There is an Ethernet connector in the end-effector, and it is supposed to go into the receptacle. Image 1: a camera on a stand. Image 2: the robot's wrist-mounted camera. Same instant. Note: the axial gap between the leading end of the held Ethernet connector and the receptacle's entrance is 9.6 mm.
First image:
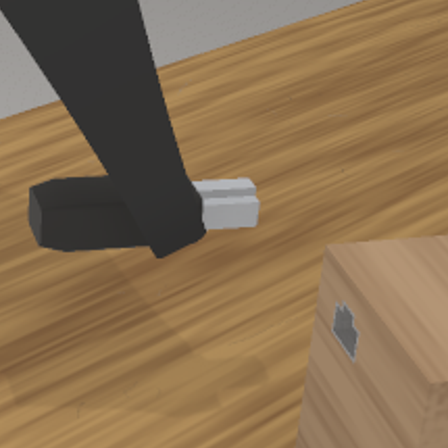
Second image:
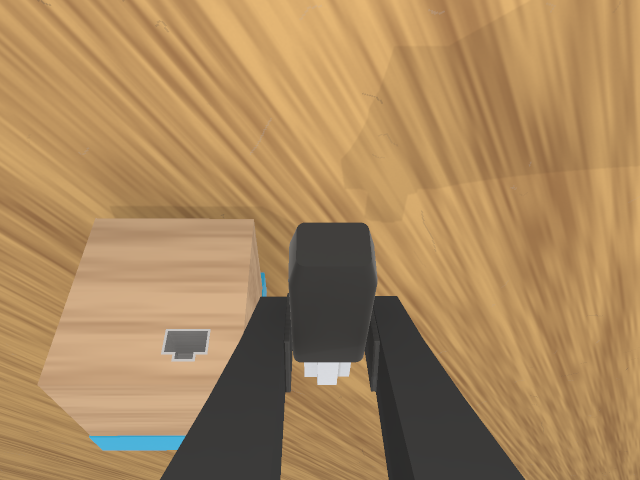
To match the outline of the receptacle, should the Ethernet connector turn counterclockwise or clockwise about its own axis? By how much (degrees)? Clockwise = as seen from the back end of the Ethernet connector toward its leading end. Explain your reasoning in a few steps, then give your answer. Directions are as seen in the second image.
Across its leading end, its midline runs from [304, 365] to [348, 365]
Matched to the receptacle, that would run from [304, 365] to [348, 365]
So it's rolled about 0°
So: 0°
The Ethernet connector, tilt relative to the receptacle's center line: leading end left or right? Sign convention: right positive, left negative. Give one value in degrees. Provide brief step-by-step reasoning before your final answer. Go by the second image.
Leading end at [326, 365]
50 mm back along its center line: [332, 254]
If it were straight, that would be at [334, 251]
The difference has a component of 3.0 px left
At about 5.24 px/mm, that's 3.0 / 5.24 = 0.6 mm
Its back end leans asin(0.6 / 50) = 1° that way, so its leading end points right
So: 1
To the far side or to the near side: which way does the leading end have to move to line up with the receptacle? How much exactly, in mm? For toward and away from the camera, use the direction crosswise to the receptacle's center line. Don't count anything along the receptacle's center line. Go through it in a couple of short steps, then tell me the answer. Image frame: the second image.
The second image: leading end at [326, 365], receptacle at [186, 341]
The first image: leading end at [250, 202], receptacle at [345, 331]
Let g be the gap along the axis, d the offset away from the second image's camera, and s the offset to the right in the second image
s ≈ 36.6 mm
In the second image it looks -20.4 mm out along the axis: 0.5 g + 0.84 d - 0.2 s = -20.4
In the first image it looks 19.1 mm out along the axis: 0.92 g + 0.14 d + 0.36 s = 19.1
Solving: g = 9.7 mm, d = -21.3 mm
So: 21.3 mm to the far side
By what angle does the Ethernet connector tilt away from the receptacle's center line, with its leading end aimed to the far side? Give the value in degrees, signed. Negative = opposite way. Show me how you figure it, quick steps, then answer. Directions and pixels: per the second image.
If it were straight, the Ethernet connector would be seen about 25° from end-on
It's seen about 24° from end-on
Its back end leans 25 - 24 = 1° to the near side, so its leading end points to the far side
So: 1
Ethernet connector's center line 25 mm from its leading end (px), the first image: [151, 209]
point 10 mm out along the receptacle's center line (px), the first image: [303, 335]
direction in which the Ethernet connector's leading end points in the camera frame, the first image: [0.97, -0.06, 0.25]
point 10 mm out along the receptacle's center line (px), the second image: [179, 324]
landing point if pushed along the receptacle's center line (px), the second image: [325, 379]
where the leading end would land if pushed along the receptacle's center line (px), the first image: [287, 200]
